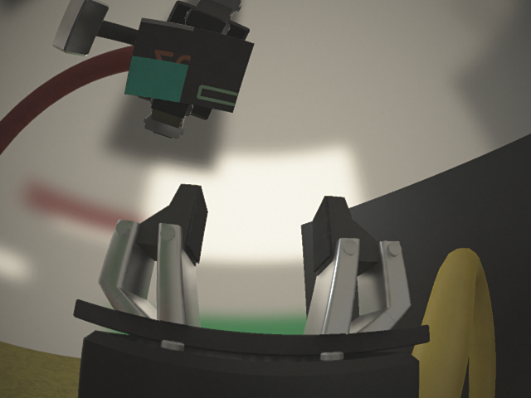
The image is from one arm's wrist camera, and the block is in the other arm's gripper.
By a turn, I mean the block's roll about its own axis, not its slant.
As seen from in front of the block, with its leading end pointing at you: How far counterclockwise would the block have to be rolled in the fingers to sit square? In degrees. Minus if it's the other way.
-8

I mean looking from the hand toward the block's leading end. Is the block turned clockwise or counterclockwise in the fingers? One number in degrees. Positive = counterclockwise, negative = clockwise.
-8

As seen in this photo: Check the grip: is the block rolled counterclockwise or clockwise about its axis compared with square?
counterclockwise

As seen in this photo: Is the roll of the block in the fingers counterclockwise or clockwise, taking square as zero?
counterclockwise
